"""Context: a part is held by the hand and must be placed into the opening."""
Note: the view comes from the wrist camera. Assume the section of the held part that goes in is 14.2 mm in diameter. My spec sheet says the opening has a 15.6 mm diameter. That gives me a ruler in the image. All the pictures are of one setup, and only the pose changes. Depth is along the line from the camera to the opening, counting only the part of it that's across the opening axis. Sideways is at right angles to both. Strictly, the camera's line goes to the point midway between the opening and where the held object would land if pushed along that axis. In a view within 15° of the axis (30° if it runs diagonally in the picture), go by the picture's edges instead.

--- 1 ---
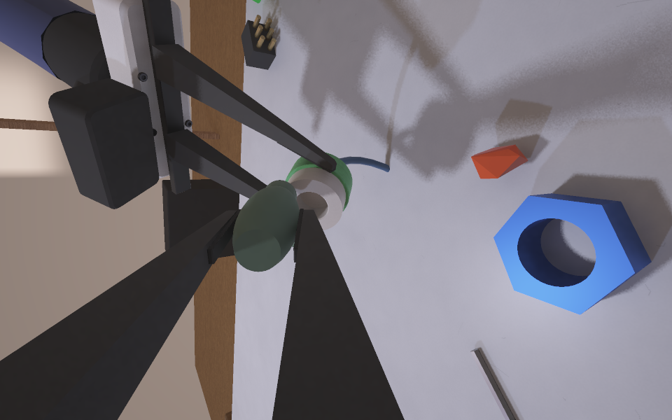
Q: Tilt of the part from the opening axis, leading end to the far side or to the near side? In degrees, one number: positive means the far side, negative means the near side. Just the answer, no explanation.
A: 23.1
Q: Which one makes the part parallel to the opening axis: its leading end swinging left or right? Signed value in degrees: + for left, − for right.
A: -3.6
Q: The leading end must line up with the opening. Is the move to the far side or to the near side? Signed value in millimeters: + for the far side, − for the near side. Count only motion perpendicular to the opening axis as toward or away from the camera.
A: 2.5
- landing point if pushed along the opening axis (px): [284, 189]
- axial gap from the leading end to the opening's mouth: 5.2 mm

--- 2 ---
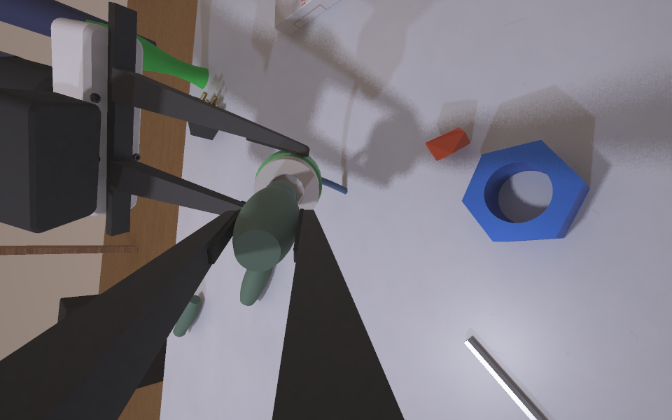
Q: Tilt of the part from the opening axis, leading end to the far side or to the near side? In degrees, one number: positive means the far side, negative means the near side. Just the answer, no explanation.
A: 0.0
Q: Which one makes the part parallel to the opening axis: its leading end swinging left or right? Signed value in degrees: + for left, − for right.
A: 0.0
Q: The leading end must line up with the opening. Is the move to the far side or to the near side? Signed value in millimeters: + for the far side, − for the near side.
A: -1.4
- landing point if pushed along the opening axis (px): [281, 192]
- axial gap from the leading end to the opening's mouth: 4.7 mm

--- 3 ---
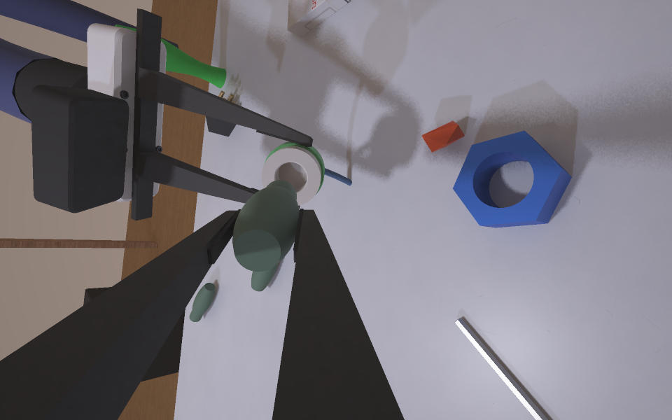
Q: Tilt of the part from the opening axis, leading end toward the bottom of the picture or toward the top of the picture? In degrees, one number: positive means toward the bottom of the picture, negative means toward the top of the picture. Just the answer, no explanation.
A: -0.1
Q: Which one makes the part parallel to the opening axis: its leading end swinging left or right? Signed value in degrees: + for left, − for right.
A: -2.9
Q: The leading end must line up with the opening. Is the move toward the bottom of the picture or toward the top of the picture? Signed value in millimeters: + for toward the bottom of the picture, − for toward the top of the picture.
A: -3.4
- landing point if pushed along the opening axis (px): [287, 184]
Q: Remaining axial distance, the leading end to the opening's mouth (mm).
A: Can't tell exactly from nearly end-on: about 12 to 29 mm. A look from the side would help.

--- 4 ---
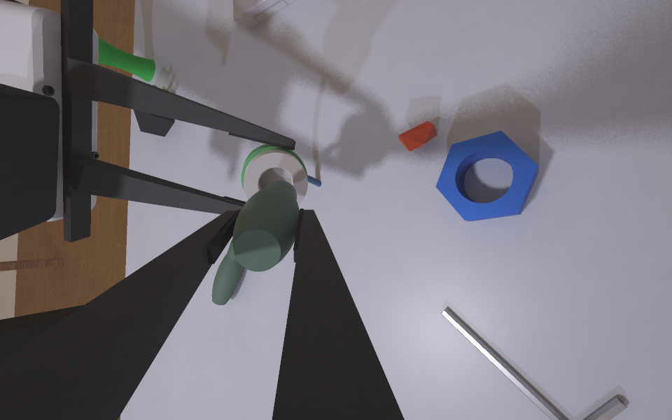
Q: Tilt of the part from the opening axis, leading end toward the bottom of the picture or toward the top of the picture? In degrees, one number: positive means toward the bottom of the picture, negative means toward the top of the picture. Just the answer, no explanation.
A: 0.8
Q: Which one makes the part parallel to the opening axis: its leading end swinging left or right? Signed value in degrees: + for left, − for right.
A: 9.9
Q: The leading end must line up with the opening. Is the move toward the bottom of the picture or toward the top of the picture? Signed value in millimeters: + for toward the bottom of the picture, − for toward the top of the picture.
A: -2.7
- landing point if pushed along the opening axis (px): [279, 190]
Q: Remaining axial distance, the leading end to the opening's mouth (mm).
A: Can't tell exactly from nearly end-on: about 2 to 17 mm. A look from the side would help.
